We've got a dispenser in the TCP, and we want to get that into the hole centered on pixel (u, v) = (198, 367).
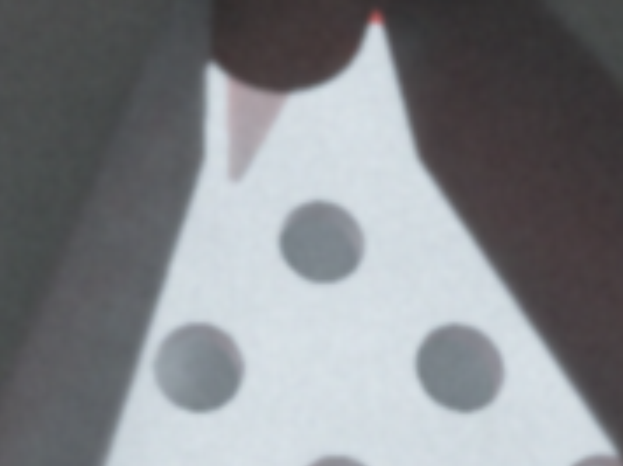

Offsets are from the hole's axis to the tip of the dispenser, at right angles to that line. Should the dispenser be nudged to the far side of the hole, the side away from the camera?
No
